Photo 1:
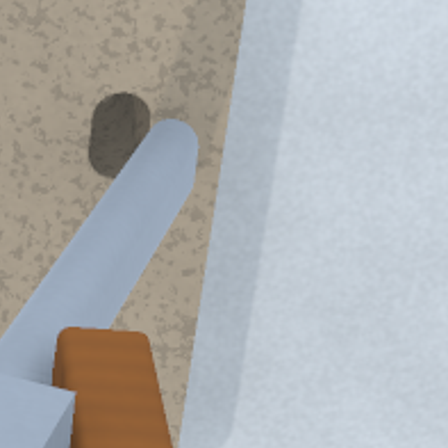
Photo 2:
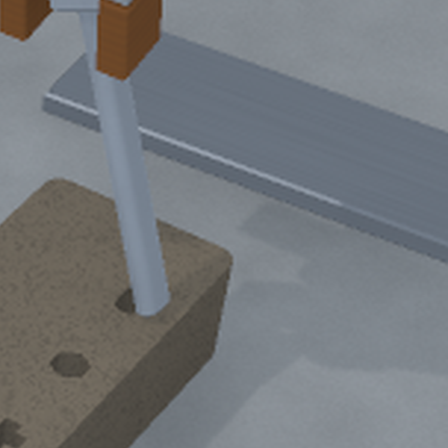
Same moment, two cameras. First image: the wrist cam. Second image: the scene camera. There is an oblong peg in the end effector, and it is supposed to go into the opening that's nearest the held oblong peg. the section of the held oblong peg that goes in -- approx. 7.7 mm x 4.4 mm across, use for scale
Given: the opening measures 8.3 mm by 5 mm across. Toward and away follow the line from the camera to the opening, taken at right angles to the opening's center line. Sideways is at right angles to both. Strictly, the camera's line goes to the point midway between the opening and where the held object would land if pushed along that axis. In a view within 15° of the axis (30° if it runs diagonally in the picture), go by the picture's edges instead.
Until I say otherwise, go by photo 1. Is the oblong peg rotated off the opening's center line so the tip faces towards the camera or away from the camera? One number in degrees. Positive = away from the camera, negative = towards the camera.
13
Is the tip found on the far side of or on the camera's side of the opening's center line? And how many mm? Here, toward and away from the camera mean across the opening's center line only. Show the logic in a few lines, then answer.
Photo 1: tip at (171, 158), opening at (119, 136)
Photo 2: tip at (153, 307), opening at (134, 299)
Let g be the gap along the axis, d the offset away from photo 1's camera, and s the offset to the right in photo 1
s ≈ 3.5 mm
In photo 1 it looks 3.3 mm out along the axis: 0.41 g + 0.91 d - 0.02 s = 3.3
In photo 2 it looks -0.9 mm out along the axis: 0.77 g - 0.64 d + 0.04 s = -0.9
Solving: g = 1.3 mm, d = 3.1 mm
=> far side, 3.1 mm
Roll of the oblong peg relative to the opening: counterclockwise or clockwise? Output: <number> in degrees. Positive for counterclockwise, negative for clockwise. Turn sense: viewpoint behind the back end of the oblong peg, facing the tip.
1
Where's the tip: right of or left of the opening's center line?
right
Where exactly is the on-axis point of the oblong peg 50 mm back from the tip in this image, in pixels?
(22, 386)
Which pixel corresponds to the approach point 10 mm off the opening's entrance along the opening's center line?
(137, 183)
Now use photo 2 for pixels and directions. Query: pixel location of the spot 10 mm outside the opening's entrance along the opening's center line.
(141, 256)
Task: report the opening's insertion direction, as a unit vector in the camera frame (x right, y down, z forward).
[0.00, 0.72, 0.69]
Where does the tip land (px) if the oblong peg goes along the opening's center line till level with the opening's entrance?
(152, 312)
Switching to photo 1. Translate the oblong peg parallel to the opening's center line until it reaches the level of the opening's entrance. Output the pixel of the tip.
(169, 152)
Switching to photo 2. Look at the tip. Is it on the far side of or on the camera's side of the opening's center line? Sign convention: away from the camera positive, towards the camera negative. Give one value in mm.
-2.9
